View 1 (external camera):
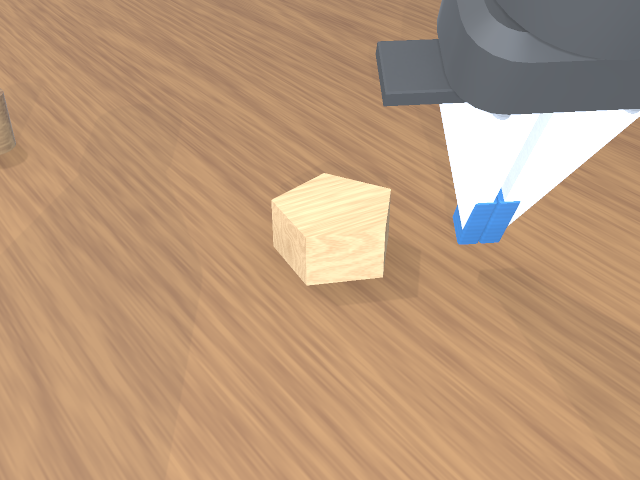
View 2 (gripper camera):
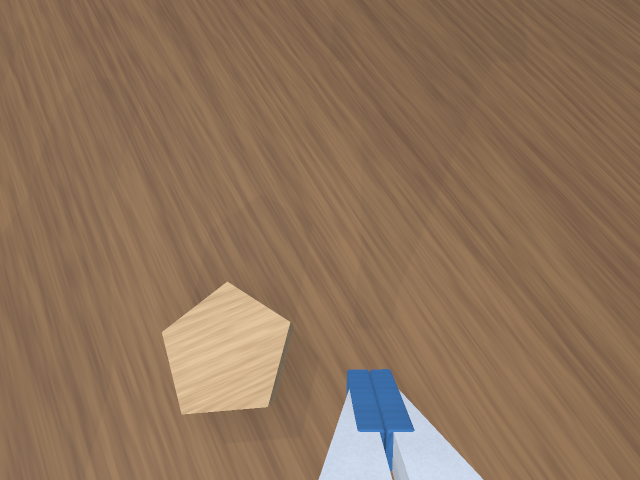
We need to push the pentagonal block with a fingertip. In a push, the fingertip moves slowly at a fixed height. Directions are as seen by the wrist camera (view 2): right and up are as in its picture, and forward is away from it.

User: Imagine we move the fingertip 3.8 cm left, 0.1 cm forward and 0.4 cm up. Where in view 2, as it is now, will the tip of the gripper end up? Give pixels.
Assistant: (262, 372)

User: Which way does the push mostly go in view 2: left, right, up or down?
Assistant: left

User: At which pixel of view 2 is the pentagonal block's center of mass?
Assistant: (233, 349)

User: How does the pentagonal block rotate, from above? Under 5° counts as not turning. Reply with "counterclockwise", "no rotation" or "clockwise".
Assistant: clockwise

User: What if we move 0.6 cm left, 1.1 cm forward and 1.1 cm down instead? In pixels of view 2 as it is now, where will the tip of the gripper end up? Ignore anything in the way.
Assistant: (349, 399)
